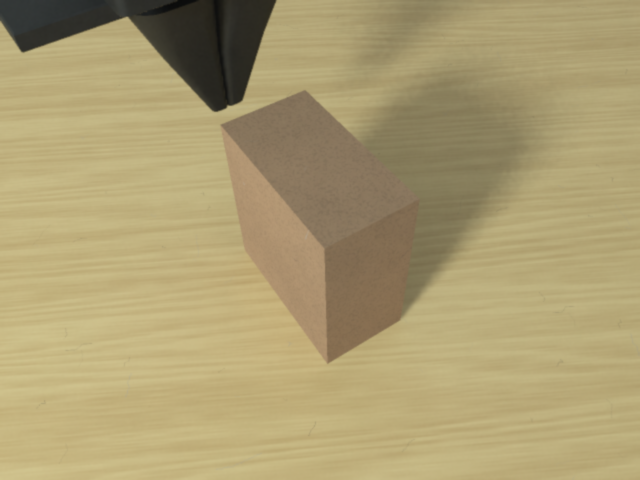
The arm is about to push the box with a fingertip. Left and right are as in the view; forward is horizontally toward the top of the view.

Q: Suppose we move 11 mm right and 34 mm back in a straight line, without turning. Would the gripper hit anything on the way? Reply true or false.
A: true
